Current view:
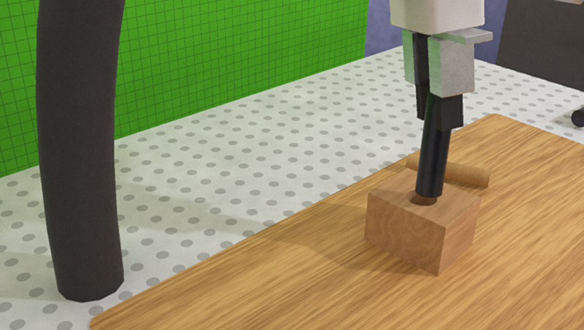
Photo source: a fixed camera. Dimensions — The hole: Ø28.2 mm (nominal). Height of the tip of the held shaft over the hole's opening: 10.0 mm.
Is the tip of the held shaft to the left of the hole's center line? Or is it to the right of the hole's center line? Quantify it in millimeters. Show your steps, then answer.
Tip at [428, 193], hole at [421, 197]
Gap along the axis ≈ 10.0 mm
Pushed straight in, it lands at [426, 202]
Its miss has a component of 5.9 px to the right
Scale that way ≈ 1.13 px/mm
Offset = 5.9 / 1.13 = 5.2 mm
=> Right, 5.2 mm
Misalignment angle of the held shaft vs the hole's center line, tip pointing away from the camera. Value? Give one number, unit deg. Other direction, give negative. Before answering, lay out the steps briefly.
If it were straight, the held shaft would be seen about 59° from end-on
It's seen about 70° from end-on
Its back end leans 70 - 59 = 11° further from the camera, so its tip points nearer to the camera
=> -11
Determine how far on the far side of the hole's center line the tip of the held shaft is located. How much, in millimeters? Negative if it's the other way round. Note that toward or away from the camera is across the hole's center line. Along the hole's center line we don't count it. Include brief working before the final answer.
Tip at [428, 193], hole at [421, 197]
Gap along the axis ≈ 10.0 mm
Pushed straight in, it lands at [426, 202]
Its miss has a component of 4.6 px nearer to the camera
Scale that way ≈ 0.58 px/mm
Offset = 4.6 / 0.58 = 7.9 mm
=> -7.9
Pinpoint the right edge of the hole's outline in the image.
[437, 199]
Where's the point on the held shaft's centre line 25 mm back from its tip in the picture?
[432, 167]
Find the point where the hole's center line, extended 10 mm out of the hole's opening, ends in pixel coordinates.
[423, 188]
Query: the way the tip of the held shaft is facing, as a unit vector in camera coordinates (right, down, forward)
[-0.06, 0.95, 0.32]
